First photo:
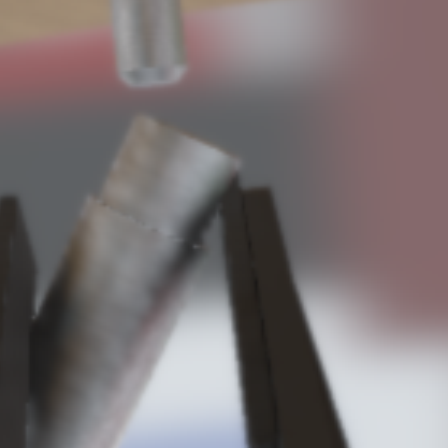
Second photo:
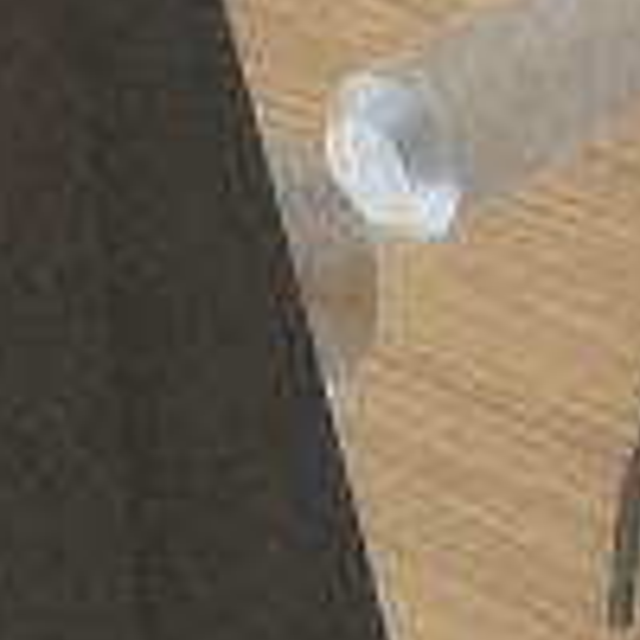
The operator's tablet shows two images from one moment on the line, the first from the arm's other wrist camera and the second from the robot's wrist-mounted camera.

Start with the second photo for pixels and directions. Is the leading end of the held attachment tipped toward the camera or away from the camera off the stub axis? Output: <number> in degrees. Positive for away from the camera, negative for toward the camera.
25
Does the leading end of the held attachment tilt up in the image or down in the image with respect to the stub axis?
down
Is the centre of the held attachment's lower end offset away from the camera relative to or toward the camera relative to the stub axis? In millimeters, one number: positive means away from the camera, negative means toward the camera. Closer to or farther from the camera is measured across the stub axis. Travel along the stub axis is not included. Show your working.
The second photo: leading end at (262, 291), stub at (368, 171)
The first photo: leading end at (189, 135), stub at (154, 83)
Let g be the gap along the axis, d the offset away from the second photo's camera, and s the offset downward in the second photo
s ≈ 1.8 mm
In the second photo it looks 5.7 mm out along the axis: 0.83 g + 0.56 d - 0.01 s = 5.7
In the first photo it looks 2.9 mm across the axis (right is positive): 0.82 d + 0.57 s = 2.9
Solving: g = 5.3 mm, d = 2.3 mm
So: 2.3
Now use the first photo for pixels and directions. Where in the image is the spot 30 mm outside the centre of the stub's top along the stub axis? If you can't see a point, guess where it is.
(186, 389)
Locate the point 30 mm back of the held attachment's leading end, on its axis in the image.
(64, 411)
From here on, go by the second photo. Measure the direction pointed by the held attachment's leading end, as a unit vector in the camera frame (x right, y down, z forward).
[0.67, -0.02, 0.74]
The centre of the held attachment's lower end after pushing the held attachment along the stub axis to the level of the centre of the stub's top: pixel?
(364, 229)
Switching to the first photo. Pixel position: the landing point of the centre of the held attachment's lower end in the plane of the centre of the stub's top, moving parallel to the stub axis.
(183, 80)
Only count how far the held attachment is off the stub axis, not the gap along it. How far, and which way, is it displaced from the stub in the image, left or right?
2.9 mm right
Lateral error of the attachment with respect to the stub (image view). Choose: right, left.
Right
